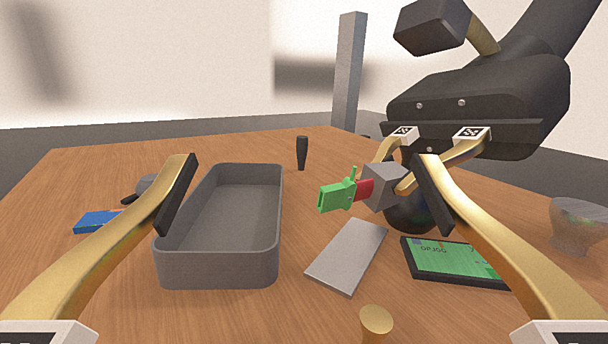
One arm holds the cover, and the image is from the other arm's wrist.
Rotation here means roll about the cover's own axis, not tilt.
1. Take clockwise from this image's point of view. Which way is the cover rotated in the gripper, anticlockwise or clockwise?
Clockwise
